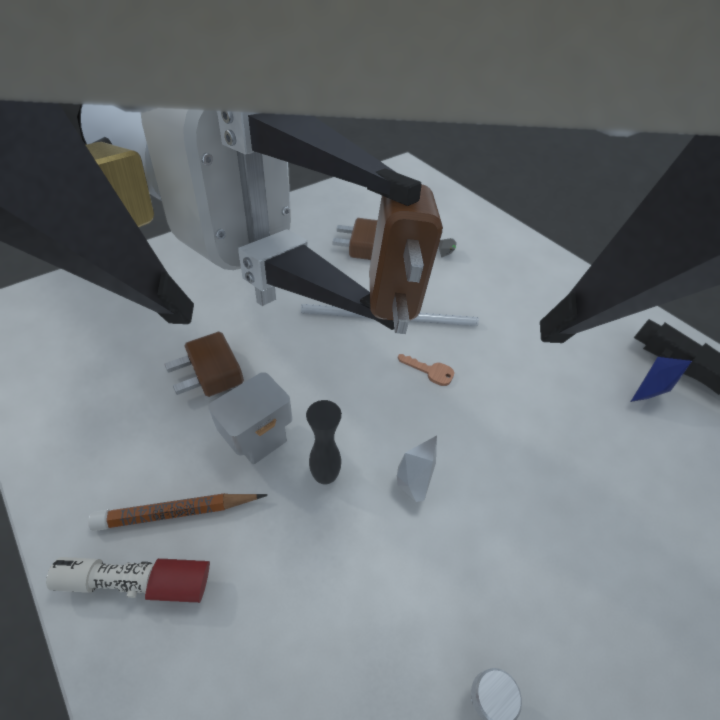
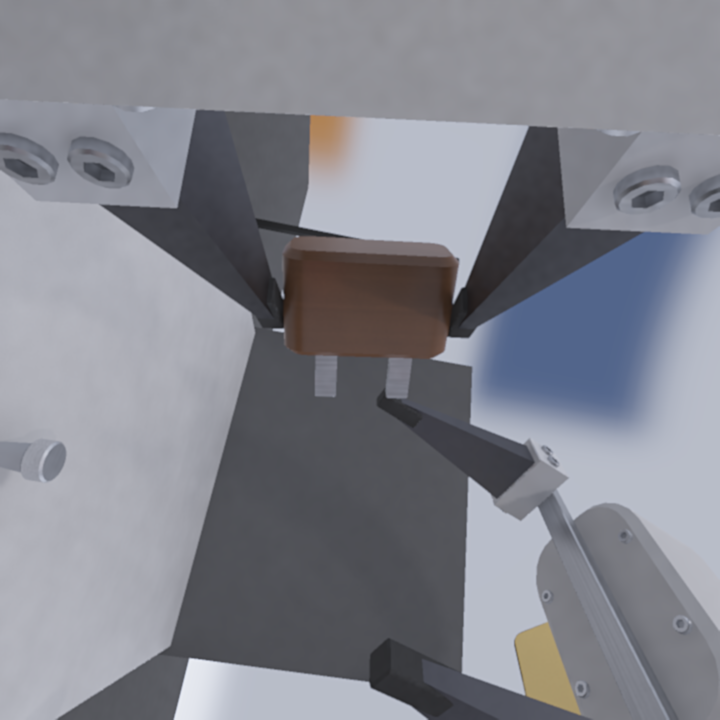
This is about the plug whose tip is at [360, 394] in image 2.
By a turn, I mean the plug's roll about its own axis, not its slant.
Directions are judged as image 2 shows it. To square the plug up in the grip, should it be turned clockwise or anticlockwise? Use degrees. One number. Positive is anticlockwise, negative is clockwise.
-5
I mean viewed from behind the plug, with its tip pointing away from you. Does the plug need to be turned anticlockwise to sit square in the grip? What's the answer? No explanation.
no
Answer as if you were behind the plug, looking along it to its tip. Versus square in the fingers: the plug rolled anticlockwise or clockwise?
anticlockwise
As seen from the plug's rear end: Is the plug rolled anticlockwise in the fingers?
yes
